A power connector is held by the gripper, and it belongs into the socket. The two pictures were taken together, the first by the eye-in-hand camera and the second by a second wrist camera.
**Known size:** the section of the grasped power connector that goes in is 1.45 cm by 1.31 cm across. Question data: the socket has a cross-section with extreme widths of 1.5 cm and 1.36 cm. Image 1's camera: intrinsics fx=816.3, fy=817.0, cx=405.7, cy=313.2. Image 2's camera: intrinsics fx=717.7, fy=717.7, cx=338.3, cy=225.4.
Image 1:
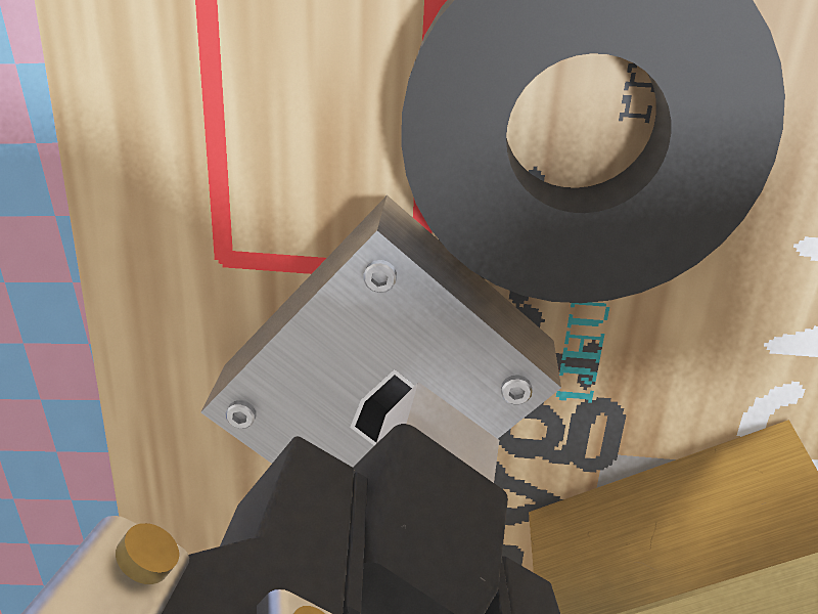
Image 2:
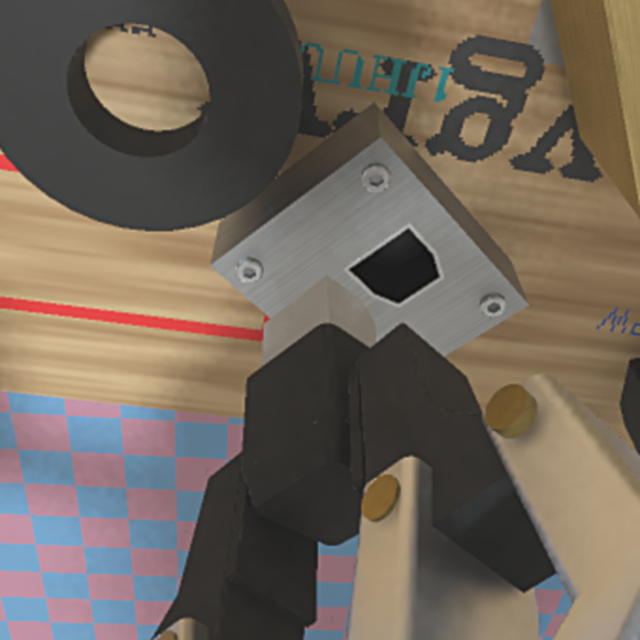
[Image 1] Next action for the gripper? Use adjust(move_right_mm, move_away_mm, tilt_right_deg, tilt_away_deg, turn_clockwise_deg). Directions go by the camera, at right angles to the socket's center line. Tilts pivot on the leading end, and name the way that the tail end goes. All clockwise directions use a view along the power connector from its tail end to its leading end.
adjust(-5.2, 16.7, 6, -3, 5)
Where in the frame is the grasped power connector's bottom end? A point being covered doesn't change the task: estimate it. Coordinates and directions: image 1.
[431, 436]
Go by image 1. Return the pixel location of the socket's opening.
[400, 421]
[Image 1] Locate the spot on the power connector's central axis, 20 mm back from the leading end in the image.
[406, 539]
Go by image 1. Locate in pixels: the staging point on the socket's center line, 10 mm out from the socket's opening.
[395, 456]
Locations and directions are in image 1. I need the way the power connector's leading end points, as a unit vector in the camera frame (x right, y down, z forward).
[0.18, -0.50, 0.84]
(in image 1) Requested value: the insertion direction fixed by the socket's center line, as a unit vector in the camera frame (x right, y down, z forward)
[0.08, -0.48, 0.87]
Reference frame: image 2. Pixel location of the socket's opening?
[399, 270]
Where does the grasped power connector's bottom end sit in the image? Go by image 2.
[324, 318]
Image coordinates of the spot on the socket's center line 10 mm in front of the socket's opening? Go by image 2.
[404, 301]
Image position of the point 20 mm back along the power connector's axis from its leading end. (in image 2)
[329, 422]
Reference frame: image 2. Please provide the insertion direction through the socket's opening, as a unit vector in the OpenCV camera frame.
[-0.03, -0.53, 0.85]
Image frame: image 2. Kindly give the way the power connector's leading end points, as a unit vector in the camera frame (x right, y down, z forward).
[-0.05, -0.62, 0.78]
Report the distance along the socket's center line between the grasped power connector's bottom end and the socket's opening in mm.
25.4 mm
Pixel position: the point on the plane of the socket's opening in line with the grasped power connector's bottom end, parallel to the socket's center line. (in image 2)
[322, 233]
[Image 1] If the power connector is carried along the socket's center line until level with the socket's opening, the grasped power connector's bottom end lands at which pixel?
[438, 345]
